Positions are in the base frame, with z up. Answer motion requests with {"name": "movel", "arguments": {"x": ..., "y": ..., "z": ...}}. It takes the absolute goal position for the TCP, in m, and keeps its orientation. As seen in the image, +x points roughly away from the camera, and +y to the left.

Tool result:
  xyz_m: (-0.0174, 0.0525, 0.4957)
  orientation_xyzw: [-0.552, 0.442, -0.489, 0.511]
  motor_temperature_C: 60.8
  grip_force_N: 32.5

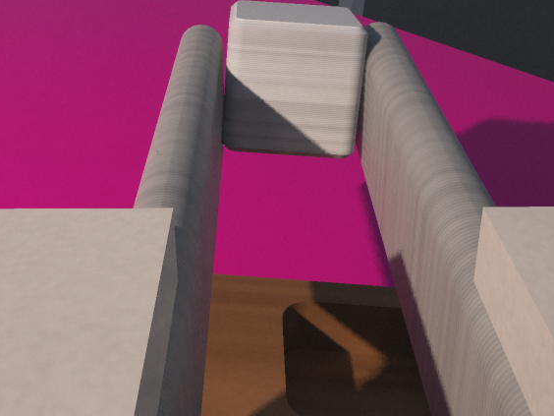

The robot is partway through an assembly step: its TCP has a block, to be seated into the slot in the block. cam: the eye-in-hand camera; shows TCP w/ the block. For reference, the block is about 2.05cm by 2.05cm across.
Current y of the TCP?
0.0525
